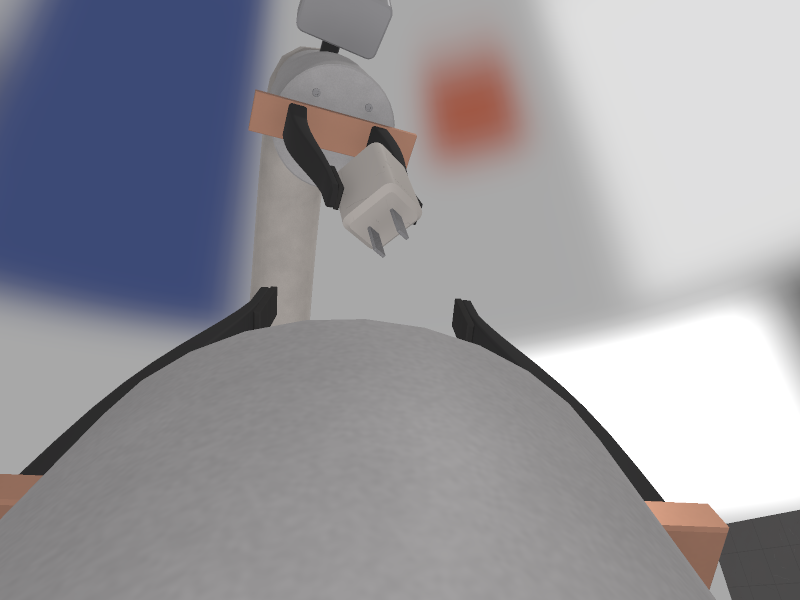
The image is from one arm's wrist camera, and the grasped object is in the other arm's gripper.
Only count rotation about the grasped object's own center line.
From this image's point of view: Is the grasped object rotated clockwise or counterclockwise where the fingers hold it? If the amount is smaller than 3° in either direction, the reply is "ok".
clockwise
